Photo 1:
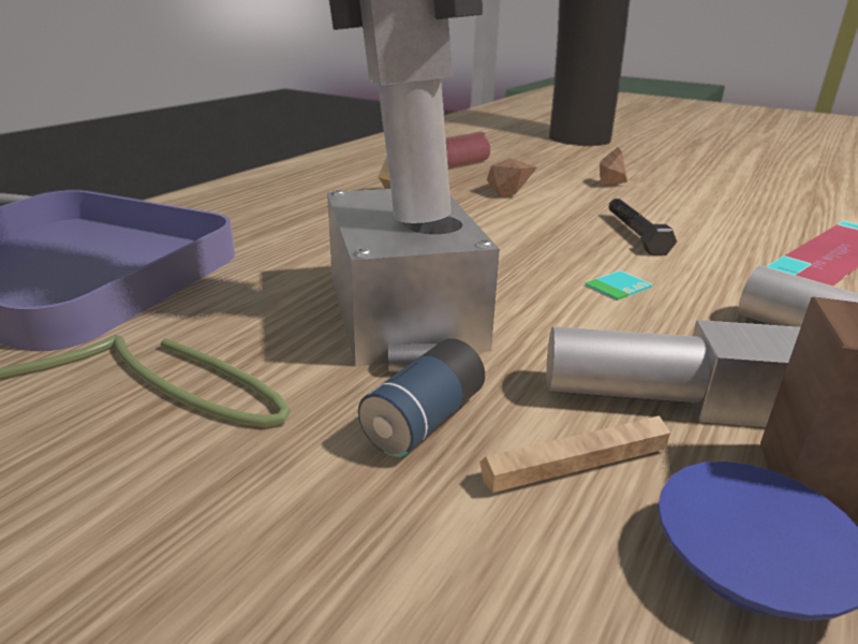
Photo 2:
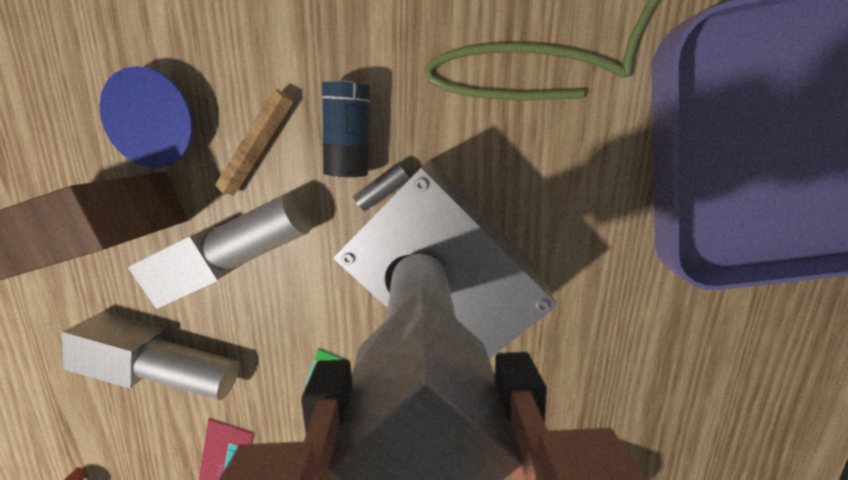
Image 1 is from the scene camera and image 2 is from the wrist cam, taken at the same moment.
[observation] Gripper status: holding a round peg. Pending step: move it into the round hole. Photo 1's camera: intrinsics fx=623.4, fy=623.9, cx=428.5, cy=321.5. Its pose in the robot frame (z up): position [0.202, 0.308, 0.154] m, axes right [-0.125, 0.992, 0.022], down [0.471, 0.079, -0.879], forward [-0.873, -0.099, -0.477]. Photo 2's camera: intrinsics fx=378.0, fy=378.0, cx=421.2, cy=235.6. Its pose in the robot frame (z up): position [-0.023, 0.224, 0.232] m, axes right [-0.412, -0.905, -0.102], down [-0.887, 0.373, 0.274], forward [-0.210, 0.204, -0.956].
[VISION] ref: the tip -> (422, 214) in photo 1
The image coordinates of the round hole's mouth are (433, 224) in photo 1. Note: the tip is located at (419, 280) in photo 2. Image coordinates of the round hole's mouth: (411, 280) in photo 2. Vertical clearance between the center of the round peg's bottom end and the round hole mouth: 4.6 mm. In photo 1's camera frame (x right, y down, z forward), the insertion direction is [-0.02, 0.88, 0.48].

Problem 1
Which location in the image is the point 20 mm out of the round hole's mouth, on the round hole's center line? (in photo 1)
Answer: (434, 183)
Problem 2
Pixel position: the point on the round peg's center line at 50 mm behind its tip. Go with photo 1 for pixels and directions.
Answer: (411, 104)
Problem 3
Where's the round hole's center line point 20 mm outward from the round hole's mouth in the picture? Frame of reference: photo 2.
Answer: (405, 296)
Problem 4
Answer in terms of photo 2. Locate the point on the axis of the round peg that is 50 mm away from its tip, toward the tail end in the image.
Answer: (421, 329)
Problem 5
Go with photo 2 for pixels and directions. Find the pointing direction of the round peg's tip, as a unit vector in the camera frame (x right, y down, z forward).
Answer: [-0.02, -0.26, 0.97]
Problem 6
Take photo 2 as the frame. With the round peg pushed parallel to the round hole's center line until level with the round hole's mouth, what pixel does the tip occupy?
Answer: (420, 276)
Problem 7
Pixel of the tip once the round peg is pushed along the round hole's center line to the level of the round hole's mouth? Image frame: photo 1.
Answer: (422, 223)
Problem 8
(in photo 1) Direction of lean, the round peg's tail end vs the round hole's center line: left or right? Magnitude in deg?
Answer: Left, 6.5°
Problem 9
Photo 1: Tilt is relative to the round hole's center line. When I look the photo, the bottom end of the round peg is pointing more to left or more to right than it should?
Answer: right
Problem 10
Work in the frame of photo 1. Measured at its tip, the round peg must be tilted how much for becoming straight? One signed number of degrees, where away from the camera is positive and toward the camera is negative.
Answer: +2.7°
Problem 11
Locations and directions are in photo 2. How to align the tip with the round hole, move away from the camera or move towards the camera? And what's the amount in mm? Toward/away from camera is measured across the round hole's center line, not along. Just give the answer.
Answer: Away, 3.5 mm
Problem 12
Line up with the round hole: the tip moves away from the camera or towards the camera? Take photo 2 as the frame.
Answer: Away
